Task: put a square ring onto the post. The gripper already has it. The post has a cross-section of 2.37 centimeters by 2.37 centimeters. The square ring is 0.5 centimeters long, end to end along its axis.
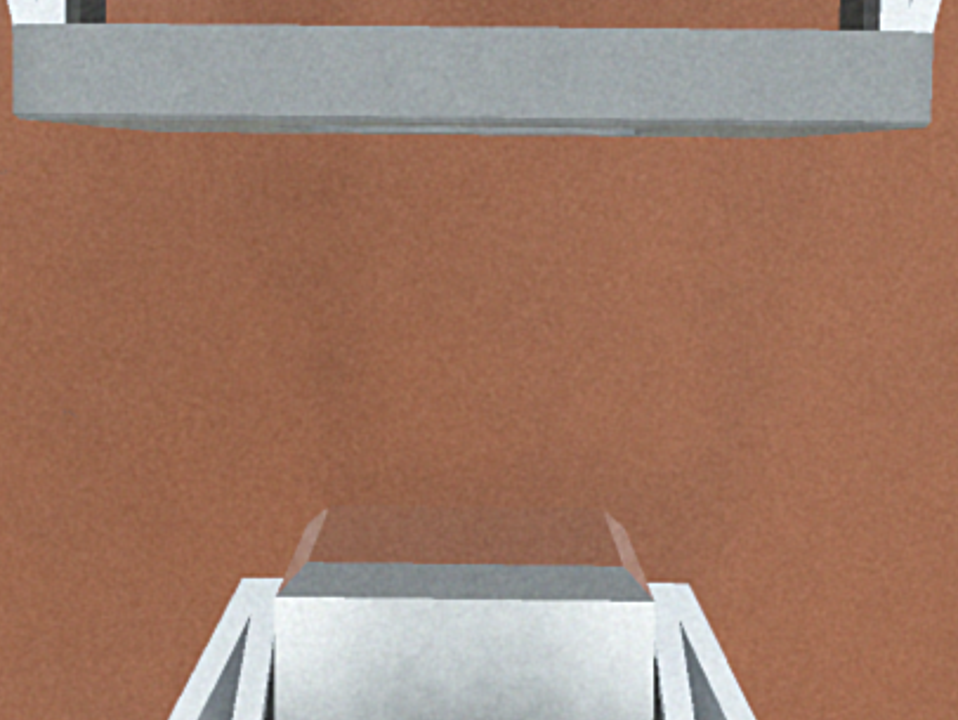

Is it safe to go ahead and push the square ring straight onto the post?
Yes. It's lined up and straight, so slide it straight on.
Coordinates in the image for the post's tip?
(465, 533)
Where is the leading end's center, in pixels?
(470, 130)
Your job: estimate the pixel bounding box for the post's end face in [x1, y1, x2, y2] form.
[307, 504, 623, 566]
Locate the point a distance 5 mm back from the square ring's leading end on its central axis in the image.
(471, 55)
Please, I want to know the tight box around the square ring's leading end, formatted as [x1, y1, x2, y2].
[3, 118, 940, 138]
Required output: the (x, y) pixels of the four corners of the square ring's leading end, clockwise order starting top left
(3, 118), (940, 127), (784, 138), (156, 132)
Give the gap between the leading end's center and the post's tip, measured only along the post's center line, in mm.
28
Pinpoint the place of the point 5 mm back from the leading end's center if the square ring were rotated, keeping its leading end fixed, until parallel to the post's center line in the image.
(471, 55)
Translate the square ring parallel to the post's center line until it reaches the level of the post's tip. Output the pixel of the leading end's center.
(465, 533)
